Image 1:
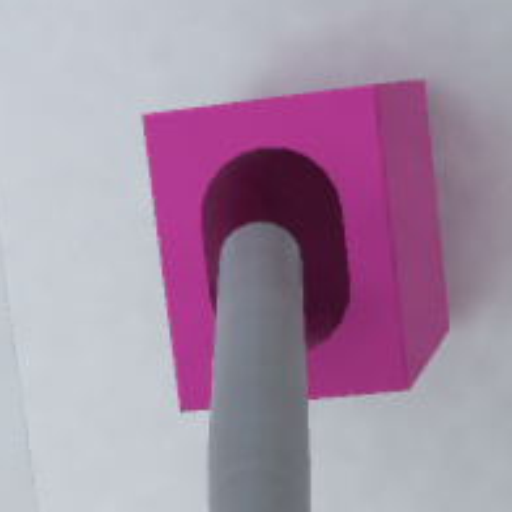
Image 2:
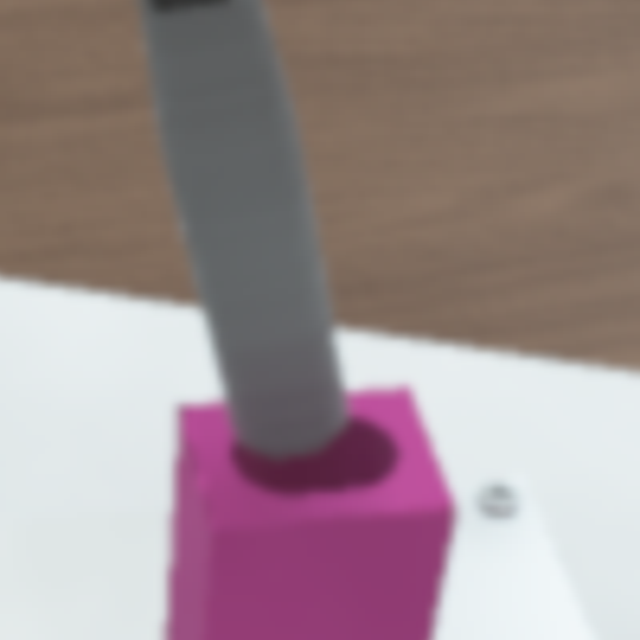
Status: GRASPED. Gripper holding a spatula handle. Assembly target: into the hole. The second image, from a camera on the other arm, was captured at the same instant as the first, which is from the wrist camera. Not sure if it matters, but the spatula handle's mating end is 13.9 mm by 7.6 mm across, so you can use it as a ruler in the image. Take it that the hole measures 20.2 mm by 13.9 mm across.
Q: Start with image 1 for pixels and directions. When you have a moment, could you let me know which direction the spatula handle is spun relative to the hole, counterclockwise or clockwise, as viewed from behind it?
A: Clockwise
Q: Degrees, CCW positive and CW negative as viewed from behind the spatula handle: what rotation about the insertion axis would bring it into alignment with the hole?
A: 7°
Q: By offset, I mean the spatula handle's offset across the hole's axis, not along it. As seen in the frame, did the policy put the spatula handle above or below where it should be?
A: Below
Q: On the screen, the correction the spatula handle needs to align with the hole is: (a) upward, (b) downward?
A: (a) upward
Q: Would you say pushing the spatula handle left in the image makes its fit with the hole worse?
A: Yes
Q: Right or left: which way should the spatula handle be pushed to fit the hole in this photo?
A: It should be pushed to the right.
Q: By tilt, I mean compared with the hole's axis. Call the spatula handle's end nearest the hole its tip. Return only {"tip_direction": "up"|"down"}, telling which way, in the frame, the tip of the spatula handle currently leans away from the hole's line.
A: {"tip_direction": "up"}
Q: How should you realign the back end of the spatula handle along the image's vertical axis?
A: Tilt it up
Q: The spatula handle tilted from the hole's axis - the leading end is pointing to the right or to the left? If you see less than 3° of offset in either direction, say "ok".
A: Left
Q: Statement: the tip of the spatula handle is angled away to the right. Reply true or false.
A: false
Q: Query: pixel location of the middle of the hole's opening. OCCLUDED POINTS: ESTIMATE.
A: [275, 253]
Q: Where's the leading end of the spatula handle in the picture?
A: [261, 279]
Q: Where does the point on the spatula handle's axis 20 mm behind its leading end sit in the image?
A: [260, 355]
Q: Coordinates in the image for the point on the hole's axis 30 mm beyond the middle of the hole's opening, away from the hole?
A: [215, 286]
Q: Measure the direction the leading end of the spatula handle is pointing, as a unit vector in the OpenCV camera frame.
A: [0.03, -0.45, 0.89]
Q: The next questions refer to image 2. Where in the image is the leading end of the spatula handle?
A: [294, 439]
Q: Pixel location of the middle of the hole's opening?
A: [314, 453]
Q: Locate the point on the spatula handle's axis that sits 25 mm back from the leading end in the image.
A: [264, 298]
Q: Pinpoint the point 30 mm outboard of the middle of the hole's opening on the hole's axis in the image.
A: [340, 245]
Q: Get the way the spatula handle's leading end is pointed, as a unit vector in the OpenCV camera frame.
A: [0.23, 0.54, 0.81]
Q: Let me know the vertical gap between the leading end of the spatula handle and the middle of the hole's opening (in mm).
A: 1.2
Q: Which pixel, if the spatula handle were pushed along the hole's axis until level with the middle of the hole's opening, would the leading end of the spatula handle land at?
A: [293, 447]
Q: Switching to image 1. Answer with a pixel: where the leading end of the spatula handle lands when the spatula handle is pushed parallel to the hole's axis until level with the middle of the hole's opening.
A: [263, 278]
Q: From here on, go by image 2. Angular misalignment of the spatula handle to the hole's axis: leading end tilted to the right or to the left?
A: Right
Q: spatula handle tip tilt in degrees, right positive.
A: 12
